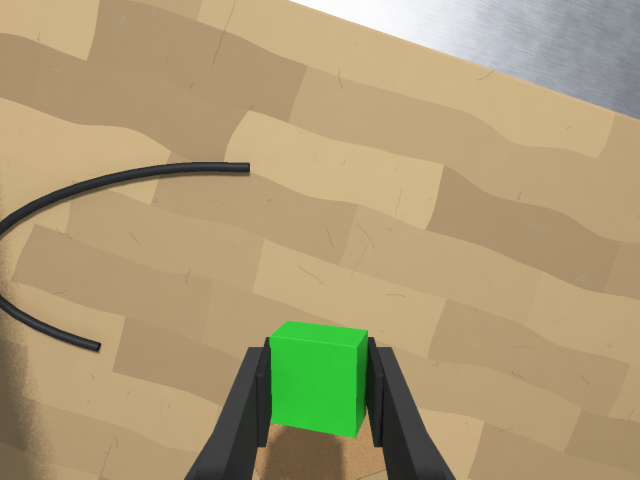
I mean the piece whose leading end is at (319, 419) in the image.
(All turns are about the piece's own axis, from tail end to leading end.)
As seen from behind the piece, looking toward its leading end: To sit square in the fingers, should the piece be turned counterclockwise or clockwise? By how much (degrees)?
18° counterclockwise
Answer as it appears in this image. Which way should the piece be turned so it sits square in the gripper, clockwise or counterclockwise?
counterclockwise
